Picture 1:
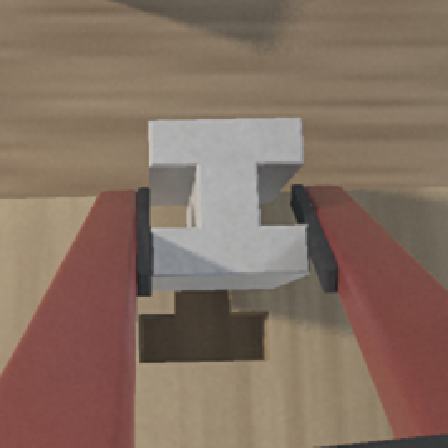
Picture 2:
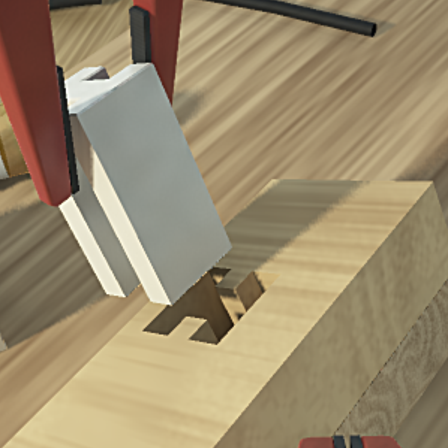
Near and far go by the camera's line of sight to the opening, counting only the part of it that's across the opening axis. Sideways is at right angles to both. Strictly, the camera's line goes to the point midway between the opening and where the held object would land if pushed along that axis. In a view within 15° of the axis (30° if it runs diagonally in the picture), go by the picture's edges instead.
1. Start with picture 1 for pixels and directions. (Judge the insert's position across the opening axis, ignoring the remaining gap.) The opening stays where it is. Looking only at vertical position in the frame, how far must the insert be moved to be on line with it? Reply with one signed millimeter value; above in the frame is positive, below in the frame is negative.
-12.4 mm
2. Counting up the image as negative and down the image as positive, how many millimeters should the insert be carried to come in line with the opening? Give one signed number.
+12.4 mm
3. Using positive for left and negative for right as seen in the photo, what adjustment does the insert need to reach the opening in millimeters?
+1.6 mm
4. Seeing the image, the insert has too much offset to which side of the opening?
The right
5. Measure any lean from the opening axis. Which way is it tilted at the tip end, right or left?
left
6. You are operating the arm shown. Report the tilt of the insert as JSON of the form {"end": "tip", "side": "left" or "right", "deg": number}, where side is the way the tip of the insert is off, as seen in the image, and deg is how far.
{"end": "tip", "side": "left", "deg": 2}
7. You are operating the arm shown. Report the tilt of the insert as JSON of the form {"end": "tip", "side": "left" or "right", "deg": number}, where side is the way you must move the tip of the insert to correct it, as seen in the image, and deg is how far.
{"end": "tip", "side": "right", "deg": 2}
